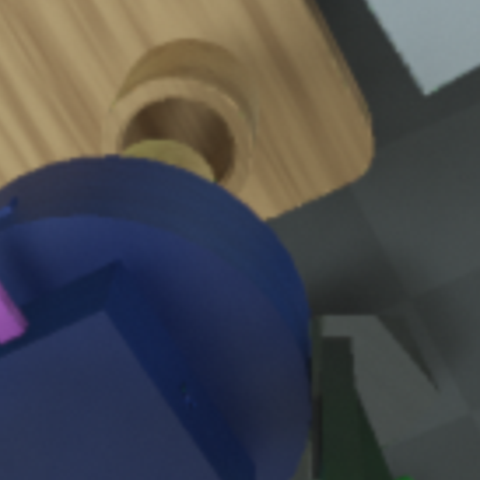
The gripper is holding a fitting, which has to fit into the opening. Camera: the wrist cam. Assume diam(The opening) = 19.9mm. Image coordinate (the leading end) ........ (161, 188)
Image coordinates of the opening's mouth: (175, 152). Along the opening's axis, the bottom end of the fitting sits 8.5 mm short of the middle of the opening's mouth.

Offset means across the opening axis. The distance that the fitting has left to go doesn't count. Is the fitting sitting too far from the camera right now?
Yes

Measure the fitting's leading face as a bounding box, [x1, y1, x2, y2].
[110, 140, 213, 235]

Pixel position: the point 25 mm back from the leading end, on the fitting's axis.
(141, 256)

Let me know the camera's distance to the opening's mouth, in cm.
19.3 cm

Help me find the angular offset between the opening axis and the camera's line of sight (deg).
23

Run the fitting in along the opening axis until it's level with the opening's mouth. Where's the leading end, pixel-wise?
(167, 168)

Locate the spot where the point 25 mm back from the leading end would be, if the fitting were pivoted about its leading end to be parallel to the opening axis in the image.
(141, 256)

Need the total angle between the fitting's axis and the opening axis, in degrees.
0
